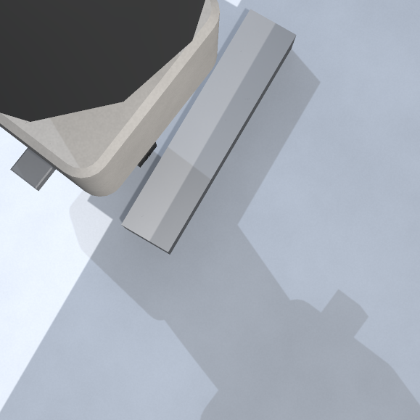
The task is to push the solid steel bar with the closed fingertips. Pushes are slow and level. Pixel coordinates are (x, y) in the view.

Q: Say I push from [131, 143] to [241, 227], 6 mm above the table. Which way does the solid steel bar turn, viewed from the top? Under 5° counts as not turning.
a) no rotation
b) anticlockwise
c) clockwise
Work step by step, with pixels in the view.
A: In the view, it goes mostly right.
The center of mass is at [209, 133].
The push's line passes below the center of mass.
Pushing right, below the center of mass, turns it counterclockwise.
Answer: b
